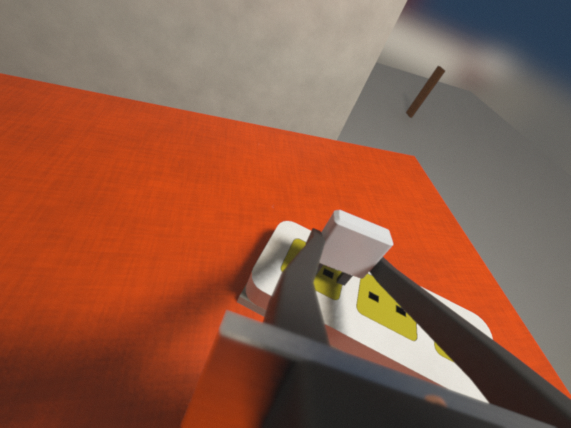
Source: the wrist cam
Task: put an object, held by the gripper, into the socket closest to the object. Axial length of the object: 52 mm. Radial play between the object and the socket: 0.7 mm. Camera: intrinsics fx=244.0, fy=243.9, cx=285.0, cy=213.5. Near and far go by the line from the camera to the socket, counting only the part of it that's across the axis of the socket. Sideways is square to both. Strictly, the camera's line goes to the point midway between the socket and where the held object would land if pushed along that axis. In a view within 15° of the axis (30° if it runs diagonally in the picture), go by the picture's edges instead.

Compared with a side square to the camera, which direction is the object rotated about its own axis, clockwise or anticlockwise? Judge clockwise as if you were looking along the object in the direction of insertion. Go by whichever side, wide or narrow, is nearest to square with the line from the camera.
anticlockwise
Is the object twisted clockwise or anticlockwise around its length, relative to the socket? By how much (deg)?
9° anticlockwise
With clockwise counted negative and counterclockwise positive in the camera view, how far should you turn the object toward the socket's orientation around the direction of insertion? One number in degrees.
-9°
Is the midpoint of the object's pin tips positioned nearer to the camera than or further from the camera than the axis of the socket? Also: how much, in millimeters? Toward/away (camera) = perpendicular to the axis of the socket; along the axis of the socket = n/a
4.8 mm nearer
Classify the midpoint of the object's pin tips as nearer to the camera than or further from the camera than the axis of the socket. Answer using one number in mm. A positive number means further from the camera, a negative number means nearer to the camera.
-4.8
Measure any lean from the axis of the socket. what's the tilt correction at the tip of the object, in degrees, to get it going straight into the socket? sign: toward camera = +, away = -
-8°
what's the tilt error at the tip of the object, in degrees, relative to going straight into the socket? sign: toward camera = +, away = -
+8°
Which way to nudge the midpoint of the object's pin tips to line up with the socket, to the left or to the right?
left
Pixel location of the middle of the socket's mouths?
(315, 266)
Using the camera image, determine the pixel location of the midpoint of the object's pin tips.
(326, 277)
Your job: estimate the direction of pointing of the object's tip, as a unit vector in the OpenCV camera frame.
[-0.35, 0.75, 0.57]
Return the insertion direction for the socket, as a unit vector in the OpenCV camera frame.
[-0.30, 0.67, 0.68]
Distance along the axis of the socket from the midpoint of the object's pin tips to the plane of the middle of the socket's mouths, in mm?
4.5 mm
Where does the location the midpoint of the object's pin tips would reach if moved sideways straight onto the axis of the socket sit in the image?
(317, 263)
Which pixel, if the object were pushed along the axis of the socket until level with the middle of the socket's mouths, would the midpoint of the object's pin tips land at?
(323, 280)
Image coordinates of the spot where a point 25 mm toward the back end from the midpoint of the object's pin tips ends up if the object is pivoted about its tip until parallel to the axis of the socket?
(342, 258)
